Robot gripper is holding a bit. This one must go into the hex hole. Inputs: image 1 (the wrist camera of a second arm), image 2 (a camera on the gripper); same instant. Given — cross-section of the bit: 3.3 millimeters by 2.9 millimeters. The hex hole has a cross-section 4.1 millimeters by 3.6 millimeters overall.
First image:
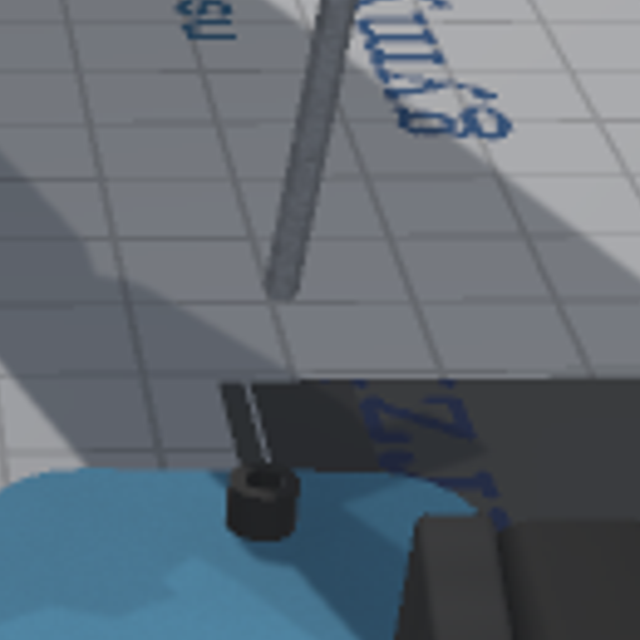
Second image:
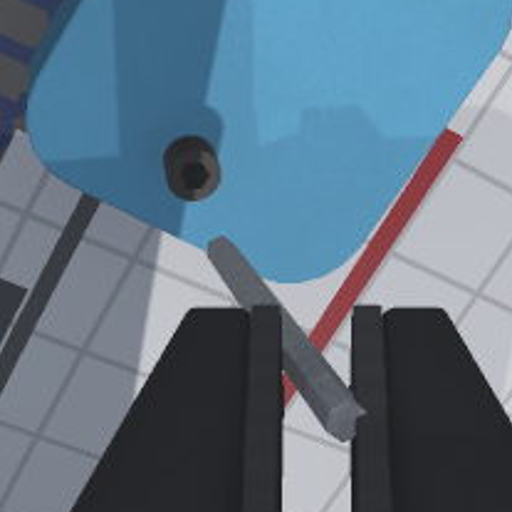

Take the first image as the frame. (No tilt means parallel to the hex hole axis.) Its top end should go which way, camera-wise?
Away from the camera.
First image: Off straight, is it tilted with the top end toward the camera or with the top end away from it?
Top toward
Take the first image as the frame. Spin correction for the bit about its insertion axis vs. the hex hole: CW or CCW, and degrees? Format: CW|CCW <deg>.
CW 22
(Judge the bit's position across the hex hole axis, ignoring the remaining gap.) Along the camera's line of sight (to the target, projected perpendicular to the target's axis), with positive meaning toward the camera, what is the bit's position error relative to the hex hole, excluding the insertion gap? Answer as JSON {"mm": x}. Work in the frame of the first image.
{"mm": 1}
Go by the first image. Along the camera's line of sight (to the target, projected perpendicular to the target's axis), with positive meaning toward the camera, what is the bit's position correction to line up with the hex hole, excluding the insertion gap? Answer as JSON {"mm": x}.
{"mm": -1}
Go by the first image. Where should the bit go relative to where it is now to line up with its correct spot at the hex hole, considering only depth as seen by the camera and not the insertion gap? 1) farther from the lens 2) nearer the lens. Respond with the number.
1
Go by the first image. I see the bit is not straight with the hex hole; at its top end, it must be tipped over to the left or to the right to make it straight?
It must be tipped to the left.
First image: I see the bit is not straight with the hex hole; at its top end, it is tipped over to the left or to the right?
It is tipped to the right.
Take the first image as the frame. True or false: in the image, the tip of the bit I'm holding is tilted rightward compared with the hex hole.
False
